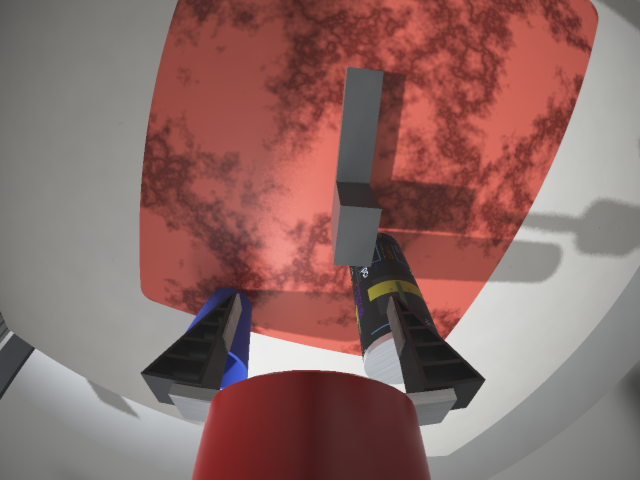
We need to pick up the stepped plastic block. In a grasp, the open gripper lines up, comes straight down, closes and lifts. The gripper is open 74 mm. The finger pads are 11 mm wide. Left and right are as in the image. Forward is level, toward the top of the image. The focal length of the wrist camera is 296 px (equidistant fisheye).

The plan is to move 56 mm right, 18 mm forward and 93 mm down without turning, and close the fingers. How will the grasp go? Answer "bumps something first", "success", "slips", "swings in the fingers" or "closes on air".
bumps something first

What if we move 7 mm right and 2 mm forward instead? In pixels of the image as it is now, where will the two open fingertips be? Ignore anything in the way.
[253, 299] and [401, 301]

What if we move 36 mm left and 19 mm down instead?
[188, 277] and [316, 282]

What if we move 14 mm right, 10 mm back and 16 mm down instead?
[273, 297] and [403, 298]

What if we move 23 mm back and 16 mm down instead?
[252, 314] and [377, 316]
